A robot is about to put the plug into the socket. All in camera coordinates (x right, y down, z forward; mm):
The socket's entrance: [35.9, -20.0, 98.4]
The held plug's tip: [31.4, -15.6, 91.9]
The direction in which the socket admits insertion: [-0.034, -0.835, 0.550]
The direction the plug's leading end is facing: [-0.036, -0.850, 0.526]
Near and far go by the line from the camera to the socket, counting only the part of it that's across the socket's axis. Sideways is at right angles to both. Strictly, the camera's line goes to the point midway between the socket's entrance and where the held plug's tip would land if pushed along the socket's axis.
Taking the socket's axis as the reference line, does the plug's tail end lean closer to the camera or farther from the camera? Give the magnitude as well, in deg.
Farther, 1°
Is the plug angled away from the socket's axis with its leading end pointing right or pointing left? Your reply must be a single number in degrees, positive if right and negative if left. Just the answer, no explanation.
1
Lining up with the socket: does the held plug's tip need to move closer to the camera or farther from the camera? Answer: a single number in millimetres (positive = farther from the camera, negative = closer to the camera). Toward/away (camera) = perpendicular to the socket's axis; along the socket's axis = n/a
5
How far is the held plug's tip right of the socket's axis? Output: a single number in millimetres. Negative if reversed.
-3
